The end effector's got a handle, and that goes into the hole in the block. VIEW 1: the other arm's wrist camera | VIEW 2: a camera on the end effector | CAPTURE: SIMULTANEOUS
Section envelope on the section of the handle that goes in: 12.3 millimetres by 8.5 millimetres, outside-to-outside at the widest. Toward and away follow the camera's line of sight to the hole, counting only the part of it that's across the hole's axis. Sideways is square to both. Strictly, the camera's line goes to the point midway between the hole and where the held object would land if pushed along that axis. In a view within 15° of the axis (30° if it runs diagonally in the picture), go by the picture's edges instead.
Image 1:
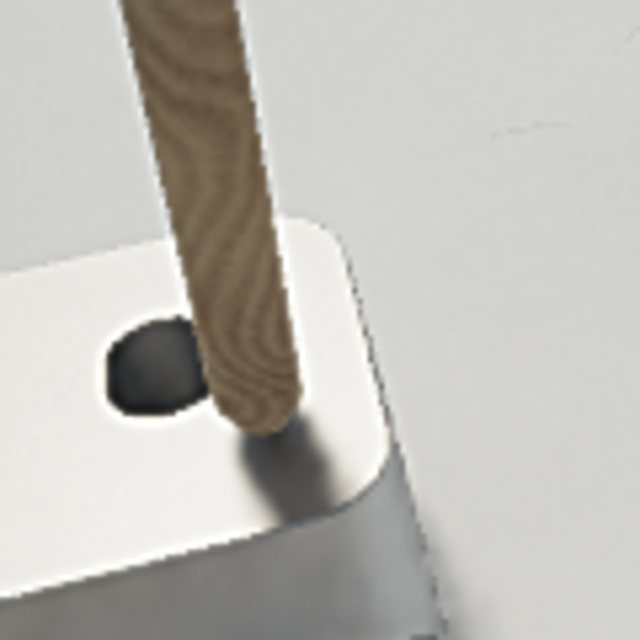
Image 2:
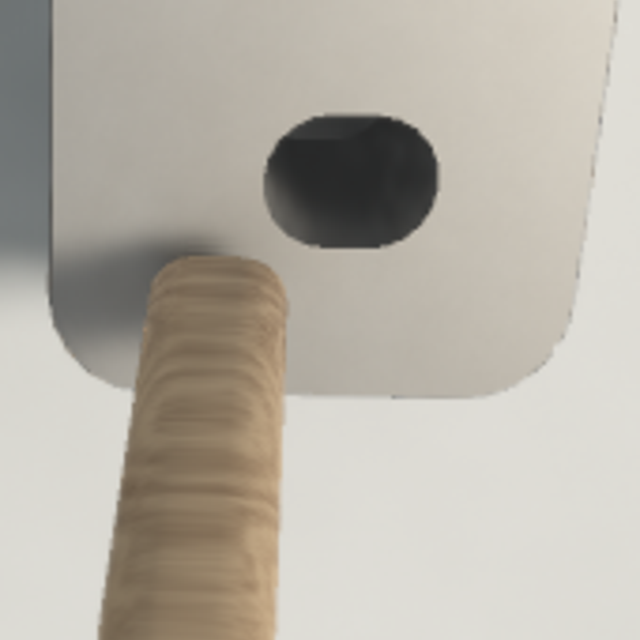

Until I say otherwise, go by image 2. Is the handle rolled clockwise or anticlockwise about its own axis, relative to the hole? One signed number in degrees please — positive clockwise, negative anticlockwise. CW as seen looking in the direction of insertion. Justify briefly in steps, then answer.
Across its leading end, its midline runs from (179,281) to (260,283)
Matched to the hole, that would run from (179,280) to (260,284)
So it's rolled about 1° anticlockwise
=> -1
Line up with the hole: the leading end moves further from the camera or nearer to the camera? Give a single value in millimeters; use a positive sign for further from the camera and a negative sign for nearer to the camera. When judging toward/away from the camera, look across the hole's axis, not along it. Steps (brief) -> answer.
Image 2: leading end at (219,282), hole at (351,183)
Image 1: leading end at (260,407), hole at (163,365)
Let g be the gap along the axis, d the offset away from image 2's camera, and s the offset to the right in image 2
s ≈ -13.2 mm
In image 2 it looks 4.1 mm out along the axis: 0.31 g + 0.95 d + 0.11 s = 4.1
In image 1 it looks -6.7 mm out along the axis: 0.78 g + 0.08 d + 0.62 s = -6.7
Solving: g = 1.3 mm, d = 5.4 mm
=> -5.4
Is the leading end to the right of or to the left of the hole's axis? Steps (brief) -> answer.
Leading end at (219,282), hole at (351,183)
Gap along the axis ≈ 1.4 mm
Pushed straight in, it lands at (219,277)
Its miss has a component of 149.3 px to the left
Scale that way ≈ 11.31 px/mm
Offset = 149.3 / 11.31 = 13.2 mm
=> Left
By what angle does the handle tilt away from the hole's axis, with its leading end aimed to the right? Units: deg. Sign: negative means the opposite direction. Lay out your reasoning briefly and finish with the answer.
Leading end at (219,282)
50 mm back along its center line: (191,586)
If it were straight, that would be at (251,525)
The difference has a component of 74.8 px to the left
At about 14.23 px/mm, that's 74.8 / 14.23 = 5.3 mm
Its rear end leans asin(5.3 / 50) = 6° that way, so its leading end points to the right
=> 6
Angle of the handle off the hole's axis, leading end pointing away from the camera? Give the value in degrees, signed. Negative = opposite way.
-4
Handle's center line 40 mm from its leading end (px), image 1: (190,62)
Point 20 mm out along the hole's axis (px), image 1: (100,206)
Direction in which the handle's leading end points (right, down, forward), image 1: [-0.07, 0.65, 0.75]
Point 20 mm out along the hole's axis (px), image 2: (375,257)
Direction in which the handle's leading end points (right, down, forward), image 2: [0.08, -0.62, 0.78]
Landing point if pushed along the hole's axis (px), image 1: (263,417)
